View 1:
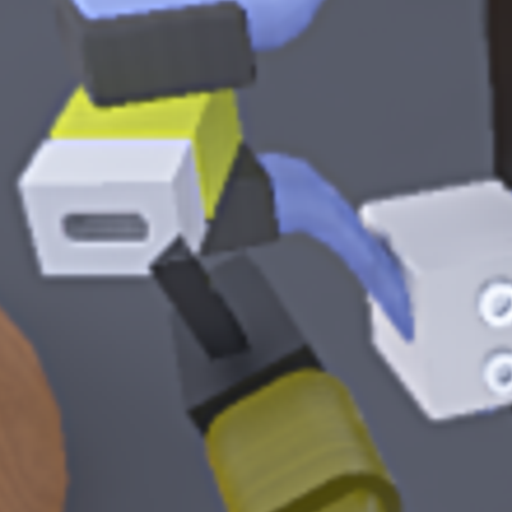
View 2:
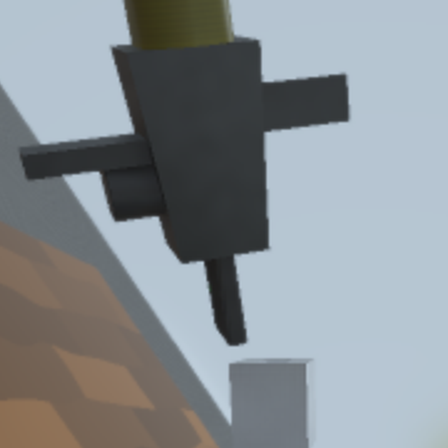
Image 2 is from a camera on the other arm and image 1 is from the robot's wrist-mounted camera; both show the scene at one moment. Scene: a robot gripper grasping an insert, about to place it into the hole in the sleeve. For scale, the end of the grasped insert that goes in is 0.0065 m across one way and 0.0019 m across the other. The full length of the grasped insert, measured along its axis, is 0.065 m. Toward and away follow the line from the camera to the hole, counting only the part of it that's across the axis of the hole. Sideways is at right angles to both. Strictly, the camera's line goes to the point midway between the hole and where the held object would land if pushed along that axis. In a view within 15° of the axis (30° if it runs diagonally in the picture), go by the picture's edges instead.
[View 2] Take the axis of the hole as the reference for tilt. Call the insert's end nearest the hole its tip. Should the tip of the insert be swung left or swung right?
It should be swung left.

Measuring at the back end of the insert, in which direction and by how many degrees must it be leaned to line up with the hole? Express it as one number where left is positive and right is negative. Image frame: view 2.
-6.2°

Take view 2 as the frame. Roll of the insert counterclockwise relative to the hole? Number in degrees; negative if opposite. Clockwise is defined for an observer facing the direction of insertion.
+20.8

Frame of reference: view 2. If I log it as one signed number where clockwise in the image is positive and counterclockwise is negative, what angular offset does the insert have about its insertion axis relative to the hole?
-20.8°

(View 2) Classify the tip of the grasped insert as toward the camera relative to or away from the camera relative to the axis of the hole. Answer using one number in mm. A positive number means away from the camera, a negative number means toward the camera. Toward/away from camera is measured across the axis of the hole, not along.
-8.7

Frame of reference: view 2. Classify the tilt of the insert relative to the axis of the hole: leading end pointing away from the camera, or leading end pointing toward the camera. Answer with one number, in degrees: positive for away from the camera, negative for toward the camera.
+19.1

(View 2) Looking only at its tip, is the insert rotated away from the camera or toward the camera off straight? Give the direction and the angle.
Away from the camera, 19.1°

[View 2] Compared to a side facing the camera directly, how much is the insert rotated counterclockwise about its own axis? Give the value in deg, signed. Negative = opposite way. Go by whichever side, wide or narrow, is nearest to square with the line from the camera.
+10.1

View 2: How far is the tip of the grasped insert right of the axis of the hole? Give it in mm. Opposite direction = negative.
-4.3

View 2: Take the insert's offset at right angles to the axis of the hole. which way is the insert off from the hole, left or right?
left
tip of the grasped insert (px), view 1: [216, 277]
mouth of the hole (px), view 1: [106, 229]
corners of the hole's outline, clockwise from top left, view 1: [60, 215], [145, 214], [151, 243], [67, 244]
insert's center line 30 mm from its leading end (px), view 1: [299, 473]
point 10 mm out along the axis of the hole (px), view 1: [79, 282]
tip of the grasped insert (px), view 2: [231, 334]
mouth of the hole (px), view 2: [274, 361]
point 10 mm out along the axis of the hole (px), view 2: [271, 263]
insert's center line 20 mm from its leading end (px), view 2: [191, 99]
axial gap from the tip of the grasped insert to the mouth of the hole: 2.9 mm
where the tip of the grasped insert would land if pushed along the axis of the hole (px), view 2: [232, 365]
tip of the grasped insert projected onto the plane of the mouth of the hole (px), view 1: [222, 262]

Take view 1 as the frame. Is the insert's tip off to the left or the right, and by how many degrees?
The left, 18.6°

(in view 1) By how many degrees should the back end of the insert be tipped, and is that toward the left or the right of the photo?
18.6°, toward the left.
